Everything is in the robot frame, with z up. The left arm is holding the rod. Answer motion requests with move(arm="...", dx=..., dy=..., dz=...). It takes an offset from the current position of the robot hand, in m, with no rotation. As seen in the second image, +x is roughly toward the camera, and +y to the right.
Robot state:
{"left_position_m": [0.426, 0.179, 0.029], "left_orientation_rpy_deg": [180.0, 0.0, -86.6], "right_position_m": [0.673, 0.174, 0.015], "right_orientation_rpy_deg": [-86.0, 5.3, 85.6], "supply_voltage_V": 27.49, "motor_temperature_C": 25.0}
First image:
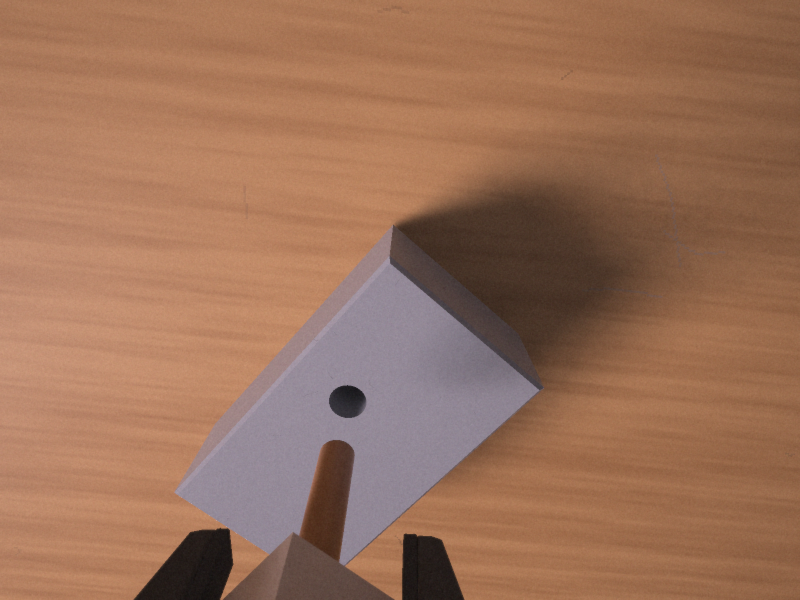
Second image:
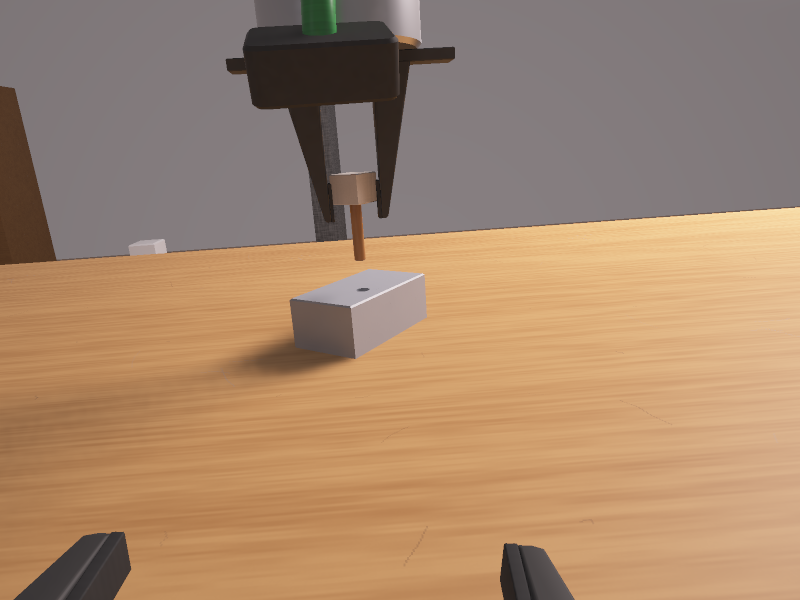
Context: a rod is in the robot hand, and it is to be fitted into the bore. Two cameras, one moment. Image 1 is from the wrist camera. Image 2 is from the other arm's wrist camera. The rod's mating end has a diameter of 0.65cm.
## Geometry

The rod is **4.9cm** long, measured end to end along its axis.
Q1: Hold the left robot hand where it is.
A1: move(arm="left", dx=0.000, dy=0.000, dz=0.000)
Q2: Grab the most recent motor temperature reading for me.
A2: 25.0 C
